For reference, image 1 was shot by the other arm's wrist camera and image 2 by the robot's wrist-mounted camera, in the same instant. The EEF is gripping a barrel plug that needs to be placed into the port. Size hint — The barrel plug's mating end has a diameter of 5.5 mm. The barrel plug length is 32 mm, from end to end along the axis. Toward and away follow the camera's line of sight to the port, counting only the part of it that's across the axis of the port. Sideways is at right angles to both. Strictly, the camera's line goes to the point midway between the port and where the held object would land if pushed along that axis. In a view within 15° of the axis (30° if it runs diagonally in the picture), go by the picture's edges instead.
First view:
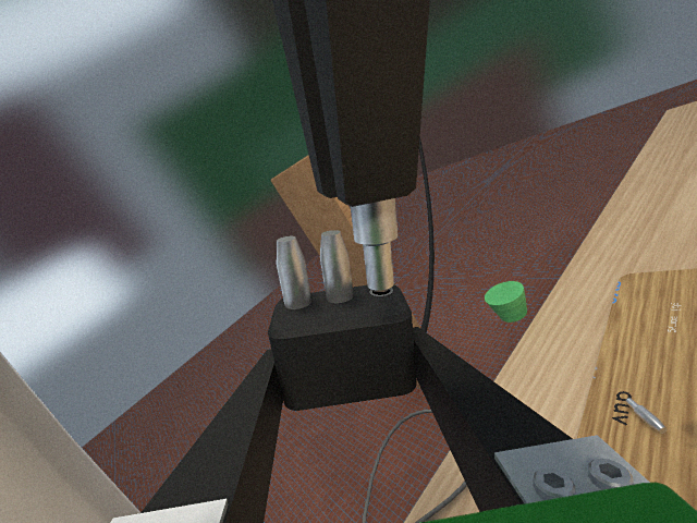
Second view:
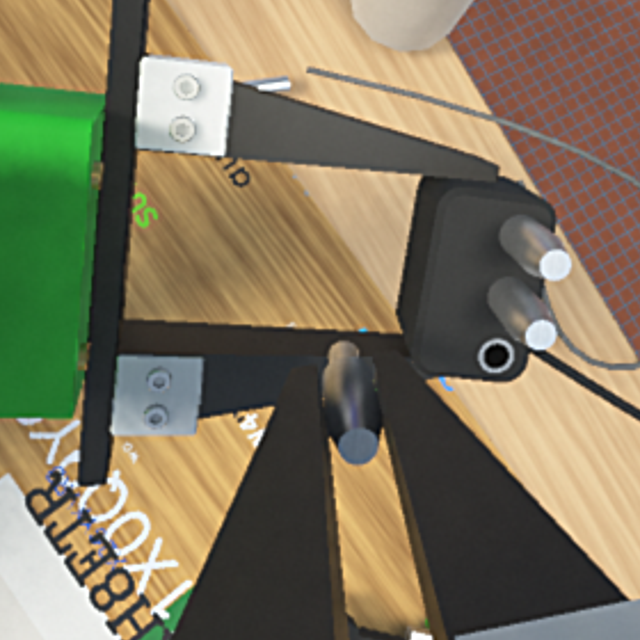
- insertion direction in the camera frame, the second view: [-0.10, -0.18, 0.98]
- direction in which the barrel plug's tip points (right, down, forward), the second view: [-0.10, -0.18, 0.98]
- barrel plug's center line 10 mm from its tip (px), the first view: [376, 242]
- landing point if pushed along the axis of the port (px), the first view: [387, 356]
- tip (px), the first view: [381, 288]
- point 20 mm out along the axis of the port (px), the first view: [375, 229]
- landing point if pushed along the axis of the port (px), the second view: [337, 319]
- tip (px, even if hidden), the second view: [343, 353]
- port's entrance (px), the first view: [381, 291]
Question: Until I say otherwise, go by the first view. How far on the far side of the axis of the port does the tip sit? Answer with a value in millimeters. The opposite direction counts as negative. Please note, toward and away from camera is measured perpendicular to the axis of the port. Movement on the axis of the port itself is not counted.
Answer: -34
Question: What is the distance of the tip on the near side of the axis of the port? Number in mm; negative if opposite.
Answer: +34
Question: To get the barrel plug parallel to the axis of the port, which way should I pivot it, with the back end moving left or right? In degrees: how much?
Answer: 0 degrees
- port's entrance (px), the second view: [496, 356]
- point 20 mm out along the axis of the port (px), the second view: [525, 400]
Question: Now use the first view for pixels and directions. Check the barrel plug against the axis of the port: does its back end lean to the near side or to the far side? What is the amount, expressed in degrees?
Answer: 0 degrees
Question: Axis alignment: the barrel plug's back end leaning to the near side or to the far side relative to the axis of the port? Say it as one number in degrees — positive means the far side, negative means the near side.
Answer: 0
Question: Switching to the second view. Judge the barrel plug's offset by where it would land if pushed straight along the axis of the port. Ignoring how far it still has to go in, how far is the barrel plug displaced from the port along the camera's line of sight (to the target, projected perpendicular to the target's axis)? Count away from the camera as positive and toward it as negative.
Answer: -21 mm
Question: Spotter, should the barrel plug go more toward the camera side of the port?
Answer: No
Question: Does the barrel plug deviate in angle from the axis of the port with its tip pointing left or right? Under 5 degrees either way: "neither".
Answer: neither
